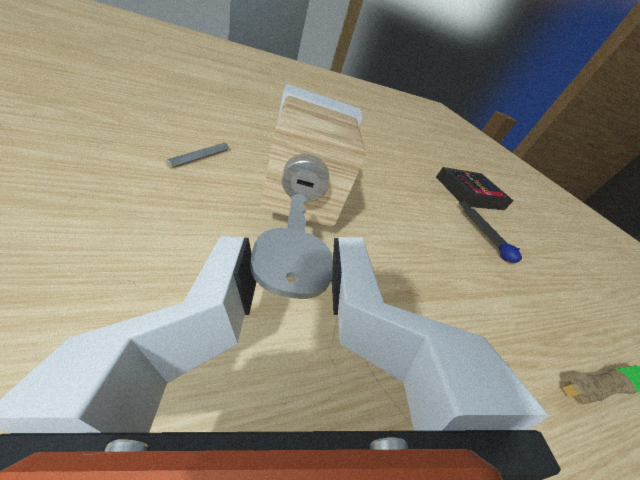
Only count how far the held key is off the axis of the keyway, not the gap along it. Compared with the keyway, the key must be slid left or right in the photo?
Right
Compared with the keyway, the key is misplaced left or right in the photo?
Left
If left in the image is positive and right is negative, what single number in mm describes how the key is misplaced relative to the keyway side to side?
+1.6 mm
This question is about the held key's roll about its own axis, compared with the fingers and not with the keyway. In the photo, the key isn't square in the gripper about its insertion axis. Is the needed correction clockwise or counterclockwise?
Counterclockwise
